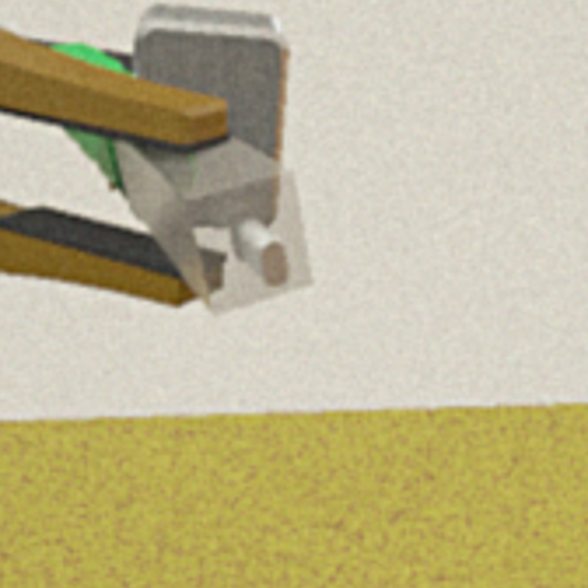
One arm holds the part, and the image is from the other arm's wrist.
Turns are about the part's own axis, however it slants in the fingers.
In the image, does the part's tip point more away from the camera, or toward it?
toward

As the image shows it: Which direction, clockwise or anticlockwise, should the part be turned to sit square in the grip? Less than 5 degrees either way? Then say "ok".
clockwise

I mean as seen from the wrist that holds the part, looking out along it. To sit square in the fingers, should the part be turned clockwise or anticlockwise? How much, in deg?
anticlockwise, 13 degrees
